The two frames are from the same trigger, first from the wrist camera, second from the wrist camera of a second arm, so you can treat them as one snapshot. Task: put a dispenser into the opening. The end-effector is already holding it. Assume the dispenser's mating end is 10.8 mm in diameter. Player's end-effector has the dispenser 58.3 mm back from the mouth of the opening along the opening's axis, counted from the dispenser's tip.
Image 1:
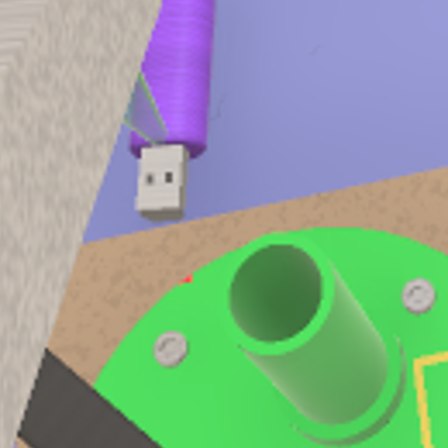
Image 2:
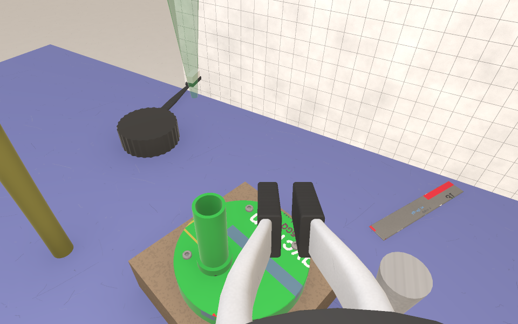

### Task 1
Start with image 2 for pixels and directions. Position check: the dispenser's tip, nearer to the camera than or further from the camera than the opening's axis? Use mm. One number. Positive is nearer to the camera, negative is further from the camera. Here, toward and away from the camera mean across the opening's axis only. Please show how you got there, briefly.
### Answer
Image 2: leading end at (194, 96), opening at (208, 205)
Image 1: leading end at (157, 134), opening at (275, 292)
Let g be the gap along the axis, d the offset away from image 2's camera, and s the offset to the right in image 2
s ≈ -0.8 mm
In image 2 it looks 37.9 mm out along the axis: 0.66 g + 0.75 d = 37.9
In image 1 it looks 20.9 mm out along the axis: 0.35 g - 0.86 d - 0.38 s = 20.9
Solving: g = 57.9 mm, d = -0.4 mm
=> 0.4

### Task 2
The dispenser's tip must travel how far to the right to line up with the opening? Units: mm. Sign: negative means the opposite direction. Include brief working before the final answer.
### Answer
Leading end at (194, 96), opening at (208, 205)
Gap along the axis ≈ 58.3 mm
Pushed straight in, it lands at (207, 206)
Its miss has a component of 1.8 px to the left
Scale that way ≈ 2.16 px/mm
Offset = 1.8 / 2.16 = 0.8 mm
=> 0.8
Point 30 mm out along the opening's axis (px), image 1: (220, 223)
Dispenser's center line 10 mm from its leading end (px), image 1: (131, 101)
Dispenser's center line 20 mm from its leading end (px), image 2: (187, 39)
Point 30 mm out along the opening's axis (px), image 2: (203, 156)
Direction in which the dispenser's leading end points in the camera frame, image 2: [-0.03, 0.74, 0.67]
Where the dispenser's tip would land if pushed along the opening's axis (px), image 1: (275, 285)

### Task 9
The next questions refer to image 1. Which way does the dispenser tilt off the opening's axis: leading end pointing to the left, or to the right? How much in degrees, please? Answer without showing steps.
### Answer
0 degrees
